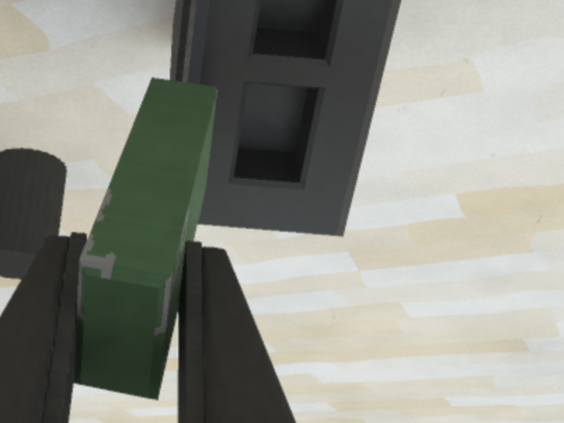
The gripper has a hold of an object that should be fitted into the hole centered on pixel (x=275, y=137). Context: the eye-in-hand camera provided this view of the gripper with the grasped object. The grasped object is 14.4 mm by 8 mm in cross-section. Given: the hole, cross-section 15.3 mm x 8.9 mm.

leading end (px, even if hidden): [180, 130]
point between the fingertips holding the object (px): [134, 267]
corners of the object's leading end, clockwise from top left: [159, 81], [210, 89], [200, 177], [151, 169]
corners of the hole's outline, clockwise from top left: [248, 85], [319, 91], [300, 186], [233, 180]
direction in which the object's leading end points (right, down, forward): [0.19, -0.41, 0.89]
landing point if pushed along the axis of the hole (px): [180, 111]

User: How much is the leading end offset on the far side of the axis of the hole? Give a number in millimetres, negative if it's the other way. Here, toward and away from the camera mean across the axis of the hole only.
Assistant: -5

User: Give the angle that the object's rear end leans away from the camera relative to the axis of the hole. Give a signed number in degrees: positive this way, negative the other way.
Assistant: -7

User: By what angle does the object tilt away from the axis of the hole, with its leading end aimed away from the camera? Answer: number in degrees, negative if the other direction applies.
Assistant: 7

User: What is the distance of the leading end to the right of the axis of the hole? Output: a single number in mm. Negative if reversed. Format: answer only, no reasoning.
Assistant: -12

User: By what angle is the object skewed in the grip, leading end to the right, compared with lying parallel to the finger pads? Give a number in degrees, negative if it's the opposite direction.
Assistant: 9

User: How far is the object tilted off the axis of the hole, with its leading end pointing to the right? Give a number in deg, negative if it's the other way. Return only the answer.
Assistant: 7

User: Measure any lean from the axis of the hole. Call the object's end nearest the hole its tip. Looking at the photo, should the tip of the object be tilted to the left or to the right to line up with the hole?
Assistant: To the left.
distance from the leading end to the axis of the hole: 13 mm
